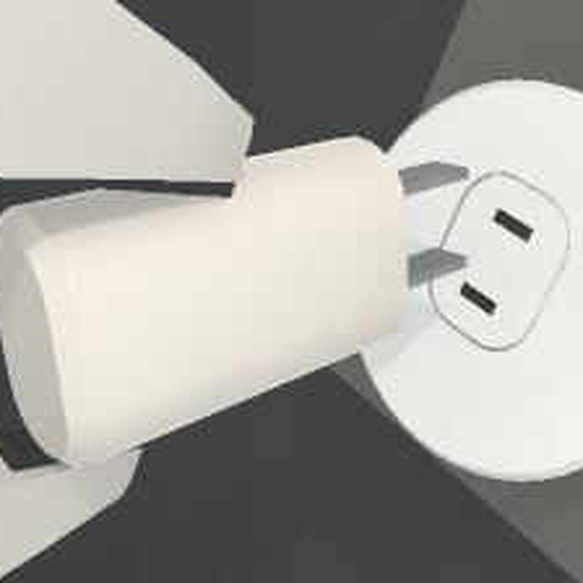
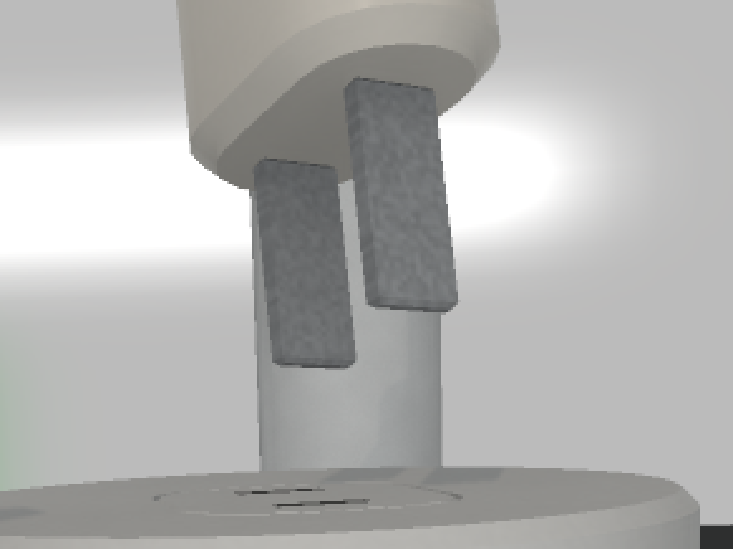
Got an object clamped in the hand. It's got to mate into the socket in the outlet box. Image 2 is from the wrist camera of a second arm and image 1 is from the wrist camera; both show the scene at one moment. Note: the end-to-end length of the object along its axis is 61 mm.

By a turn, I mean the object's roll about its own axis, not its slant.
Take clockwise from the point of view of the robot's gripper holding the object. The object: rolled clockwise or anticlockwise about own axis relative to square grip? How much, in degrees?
anticlockwise, 17 deg

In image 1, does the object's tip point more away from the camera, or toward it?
away
